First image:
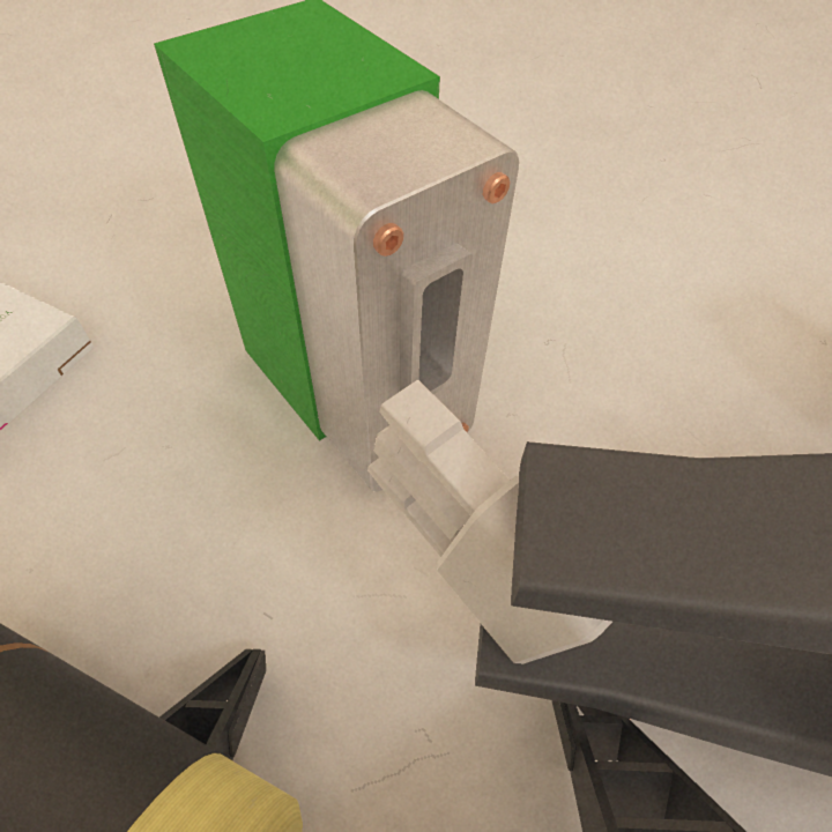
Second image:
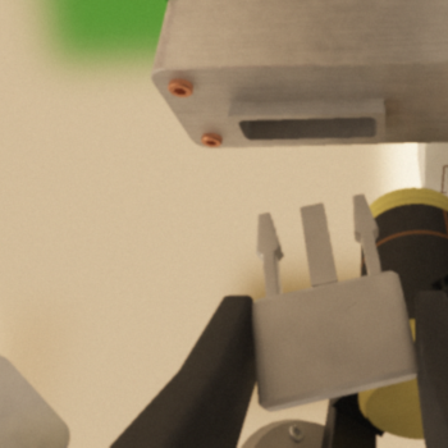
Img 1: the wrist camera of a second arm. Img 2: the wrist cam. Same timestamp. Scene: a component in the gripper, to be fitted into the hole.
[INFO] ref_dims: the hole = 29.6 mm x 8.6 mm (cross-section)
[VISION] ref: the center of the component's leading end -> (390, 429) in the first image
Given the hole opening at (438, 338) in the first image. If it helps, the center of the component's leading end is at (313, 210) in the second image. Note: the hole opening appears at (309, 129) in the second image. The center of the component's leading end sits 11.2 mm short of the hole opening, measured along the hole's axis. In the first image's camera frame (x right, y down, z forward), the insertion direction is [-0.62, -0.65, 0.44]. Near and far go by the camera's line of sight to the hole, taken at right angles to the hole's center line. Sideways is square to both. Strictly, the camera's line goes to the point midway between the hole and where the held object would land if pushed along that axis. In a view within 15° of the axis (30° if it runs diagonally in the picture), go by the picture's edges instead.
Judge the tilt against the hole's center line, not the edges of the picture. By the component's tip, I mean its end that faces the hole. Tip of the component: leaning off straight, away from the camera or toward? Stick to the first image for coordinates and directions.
Toward
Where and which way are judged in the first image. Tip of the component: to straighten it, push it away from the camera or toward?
Away
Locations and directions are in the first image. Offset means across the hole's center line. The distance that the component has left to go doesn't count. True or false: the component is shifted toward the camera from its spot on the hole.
True
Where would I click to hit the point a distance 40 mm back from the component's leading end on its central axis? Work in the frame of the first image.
(568, 632)
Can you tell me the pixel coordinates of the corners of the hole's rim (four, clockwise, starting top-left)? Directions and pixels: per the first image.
(422, 286), (464, 265), (451, 378), (417, 399)
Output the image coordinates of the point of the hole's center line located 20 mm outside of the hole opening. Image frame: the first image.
(514, 410)
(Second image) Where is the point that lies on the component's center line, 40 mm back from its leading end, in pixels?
(342, 390)
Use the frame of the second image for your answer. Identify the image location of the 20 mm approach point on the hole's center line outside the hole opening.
(305, 215)
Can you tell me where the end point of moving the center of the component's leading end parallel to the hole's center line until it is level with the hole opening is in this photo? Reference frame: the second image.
(314, 168)
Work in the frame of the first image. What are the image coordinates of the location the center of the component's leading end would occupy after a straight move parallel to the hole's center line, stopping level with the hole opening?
(350, 385)
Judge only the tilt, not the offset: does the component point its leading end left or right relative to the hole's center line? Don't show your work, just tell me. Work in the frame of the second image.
Left
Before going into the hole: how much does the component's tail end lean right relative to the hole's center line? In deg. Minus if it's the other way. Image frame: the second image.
10
